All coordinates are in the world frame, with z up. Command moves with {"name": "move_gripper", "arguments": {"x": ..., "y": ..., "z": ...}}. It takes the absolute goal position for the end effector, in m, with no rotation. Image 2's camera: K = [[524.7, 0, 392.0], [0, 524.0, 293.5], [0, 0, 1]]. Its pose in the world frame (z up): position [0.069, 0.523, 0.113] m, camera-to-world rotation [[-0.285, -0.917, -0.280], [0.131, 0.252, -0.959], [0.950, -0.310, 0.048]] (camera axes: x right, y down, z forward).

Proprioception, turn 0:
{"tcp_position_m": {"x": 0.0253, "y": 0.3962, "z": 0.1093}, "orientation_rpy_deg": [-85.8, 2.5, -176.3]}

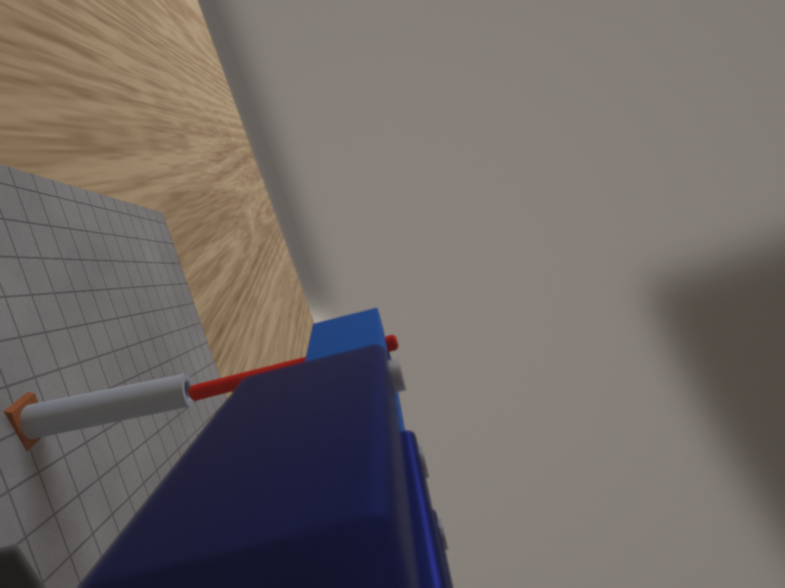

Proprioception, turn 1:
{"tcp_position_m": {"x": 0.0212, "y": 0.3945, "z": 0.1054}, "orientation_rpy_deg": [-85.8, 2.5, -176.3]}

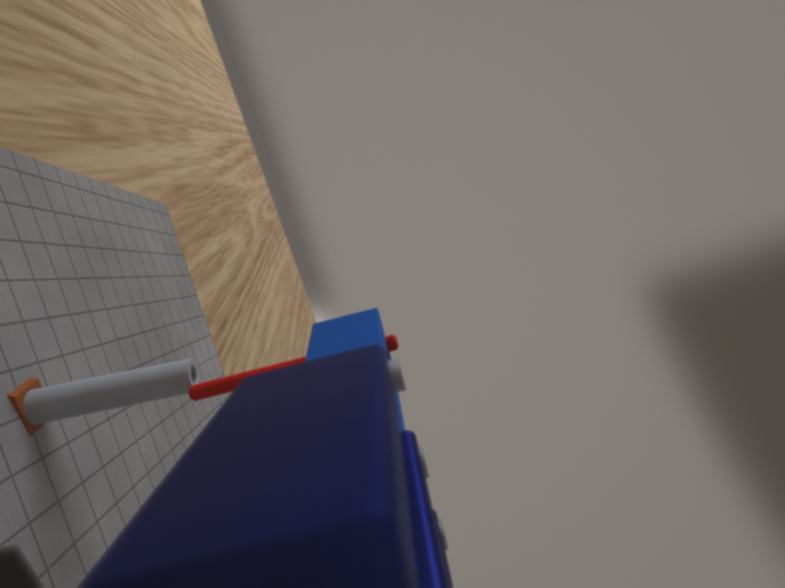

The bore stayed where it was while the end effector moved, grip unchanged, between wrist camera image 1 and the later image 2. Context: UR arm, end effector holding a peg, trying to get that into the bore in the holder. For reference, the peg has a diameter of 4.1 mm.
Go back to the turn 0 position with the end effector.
{"name": "move_gripper", "arguments": {"x": 0.0253, "y": 0.3962, "z": 0.1093}}

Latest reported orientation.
[-85.8, 2.5, -176.3]

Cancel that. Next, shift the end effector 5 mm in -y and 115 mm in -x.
{"name": "move_gripper", "arguments": {"x": -0.0938, "y": 0.3895, "z": 0.1054}}
